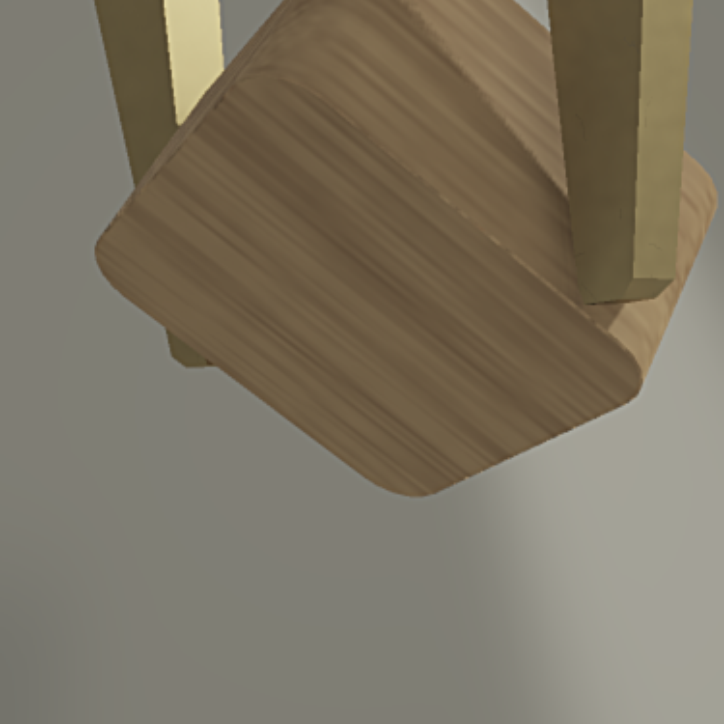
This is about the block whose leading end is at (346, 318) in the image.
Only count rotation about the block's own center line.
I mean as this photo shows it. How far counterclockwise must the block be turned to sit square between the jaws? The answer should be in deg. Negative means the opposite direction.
-18
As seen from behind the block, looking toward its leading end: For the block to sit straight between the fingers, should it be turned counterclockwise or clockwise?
Counterclockwise
